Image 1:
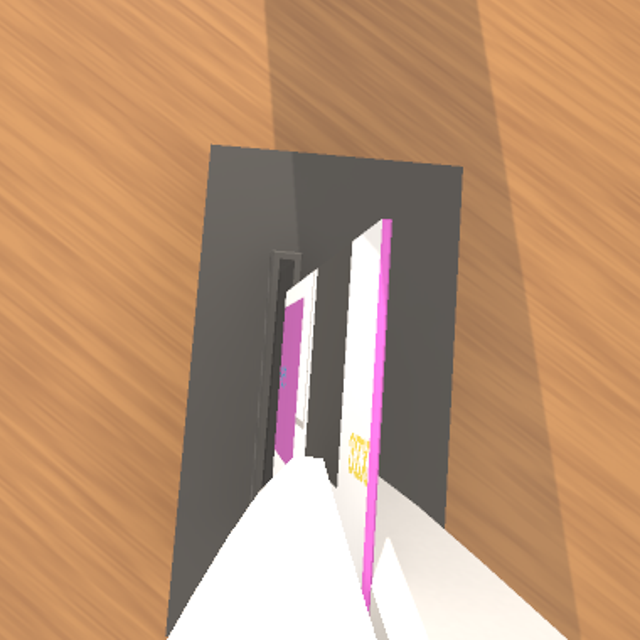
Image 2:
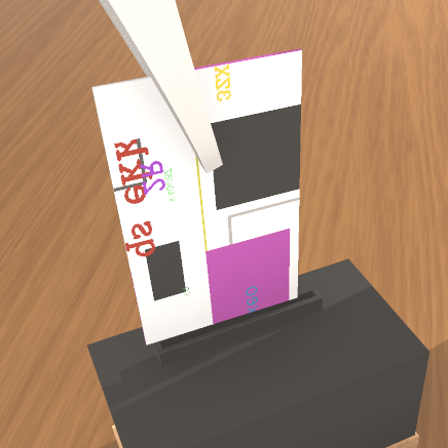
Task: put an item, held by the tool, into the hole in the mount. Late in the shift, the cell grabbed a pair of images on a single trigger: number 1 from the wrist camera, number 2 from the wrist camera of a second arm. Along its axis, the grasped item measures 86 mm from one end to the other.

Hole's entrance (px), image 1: [276, 397]
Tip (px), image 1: [278, 427]
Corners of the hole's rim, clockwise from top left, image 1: [279, 258], [294, 260], [273, 542], [257, 540]
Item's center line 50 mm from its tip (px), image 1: [313, 464]
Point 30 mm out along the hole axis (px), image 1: [291, 413]
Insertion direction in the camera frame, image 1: [0.00, 0.12, 0.99]
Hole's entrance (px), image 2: [240, 318]
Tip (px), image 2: [224, 320]
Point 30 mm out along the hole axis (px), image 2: [232, 248]
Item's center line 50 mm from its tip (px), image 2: [213, 192]
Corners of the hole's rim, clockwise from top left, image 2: [159, 342], [311, 290], [315, 295], [162, 348]
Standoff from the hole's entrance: 2.3 mm
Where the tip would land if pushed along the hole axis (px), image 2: [225, 324]
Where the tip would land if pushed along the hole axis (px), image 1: [277, 426]
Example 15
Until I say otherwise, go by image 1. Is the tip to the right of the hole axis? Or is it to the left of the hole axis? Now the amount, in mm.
Right, 0.1 mm
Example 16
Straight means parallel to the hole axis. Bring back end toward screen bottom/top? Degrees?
Toward screen bottom, 2°
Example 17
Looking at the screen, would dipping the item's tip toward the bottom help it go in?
No
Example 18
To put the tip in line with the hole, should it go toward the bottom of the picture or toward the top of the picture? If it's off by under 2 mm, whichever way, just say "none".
Up
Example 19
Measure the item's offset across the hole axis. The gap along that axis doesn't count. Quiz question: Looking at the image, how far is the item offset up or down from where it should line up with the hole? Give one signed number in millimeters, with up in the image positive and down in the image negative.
-5.8 mm
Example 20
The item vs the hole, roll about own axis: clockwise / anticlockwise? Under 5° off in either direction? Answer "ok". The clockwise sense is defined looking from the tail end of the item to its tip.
ok
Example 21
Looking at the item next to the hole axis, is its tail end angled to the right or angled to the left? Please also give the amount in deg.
Right, 1°
